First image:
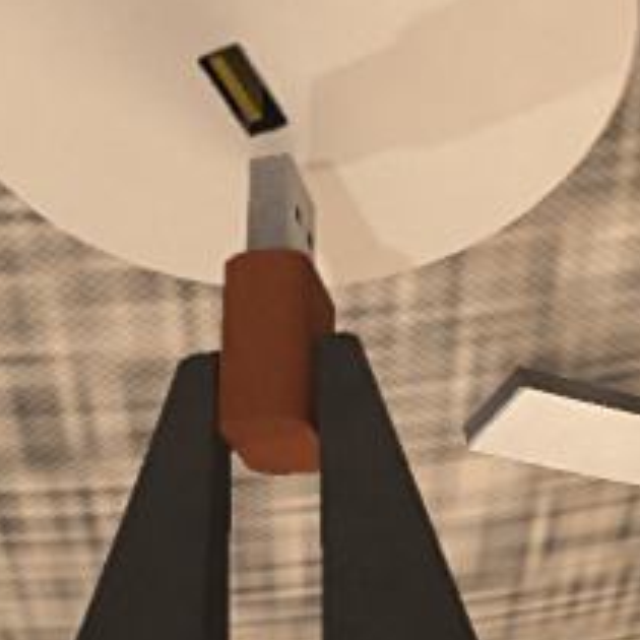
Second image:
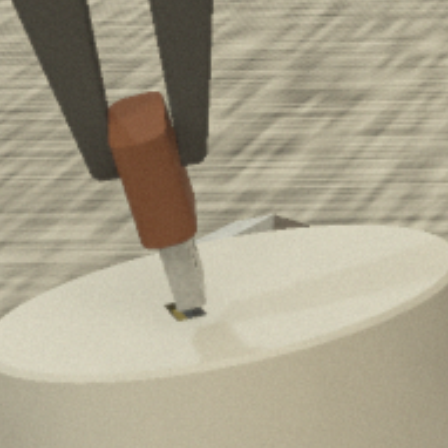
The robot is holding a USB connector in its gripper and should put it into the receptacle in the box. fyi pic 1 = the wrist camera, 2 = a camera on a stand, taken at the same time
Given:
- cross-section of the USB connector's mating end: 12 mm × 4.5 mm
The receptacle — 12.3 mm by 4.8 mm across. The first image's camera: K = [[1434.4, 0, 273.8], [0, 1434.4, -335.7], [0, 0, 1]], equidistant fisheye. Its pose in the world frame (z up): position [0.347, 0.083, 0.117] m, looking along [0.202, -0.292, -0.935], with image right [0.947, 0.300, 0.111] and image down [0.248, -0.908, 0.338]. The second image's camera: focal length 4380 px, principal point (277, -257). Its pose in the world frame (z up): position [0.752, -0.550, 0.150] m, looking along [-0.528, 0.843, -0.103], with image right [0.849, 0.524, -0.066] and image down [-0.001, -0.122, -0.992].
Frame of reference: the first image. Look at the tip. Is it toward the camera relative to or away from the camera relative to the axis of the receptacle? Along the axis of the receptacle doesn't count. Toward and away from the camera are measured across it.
Away
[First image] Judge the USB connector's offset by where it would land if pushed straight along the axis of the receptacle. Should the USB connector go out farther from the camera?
No
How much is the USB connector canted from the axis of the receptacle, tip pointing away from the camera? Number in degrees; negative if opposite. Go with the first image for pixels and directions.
-15.5
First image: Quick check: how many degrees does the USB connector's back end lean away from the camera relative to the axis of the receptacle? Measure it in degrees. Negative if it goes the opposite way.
+15.5
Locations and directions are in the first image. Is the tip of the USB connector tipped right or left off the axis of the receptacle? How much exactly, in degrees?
Right, 1.1°
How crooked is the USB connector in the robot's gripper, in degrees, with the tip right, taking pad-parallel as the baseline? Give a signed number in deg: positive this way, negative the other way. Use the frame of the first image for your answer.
+4.8
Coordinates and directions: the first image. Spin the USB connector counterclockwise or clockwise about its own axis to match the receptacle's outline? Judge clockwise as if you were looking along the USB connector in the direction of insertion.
Counterclockwise
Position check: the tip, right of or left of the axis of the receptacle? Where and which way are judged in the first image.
Right
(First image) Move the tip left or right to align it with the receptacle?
Left
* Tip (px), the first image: (283, 183)
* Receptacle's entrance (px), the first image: (243, 91)
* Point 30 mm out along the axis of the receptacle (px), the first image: (237, 303)
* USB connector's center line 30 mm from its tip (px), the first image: (277, 446)
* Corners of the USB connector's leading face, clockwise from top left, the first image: (248, 157), (291, 152), (316, 208), (276, 212)
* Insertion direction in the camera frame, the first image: [0.00, -0.39, 0.92]
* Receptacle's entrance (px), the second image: (185, 310)
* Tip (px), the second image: (190, 289)
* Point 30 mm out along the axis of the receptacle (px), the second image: (148, 122)
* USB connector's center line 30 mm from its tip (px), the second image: (136, 119)
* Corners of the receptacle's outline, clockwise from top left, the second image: (162, 305), (192, 298), (208, 315), (177, 322)
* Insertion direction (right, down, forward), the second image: [0.19, 0.97, 0.13]
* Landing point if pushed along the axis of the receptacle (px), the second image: (197, 323)
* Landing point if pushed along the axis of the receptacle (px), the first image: (283, 150)
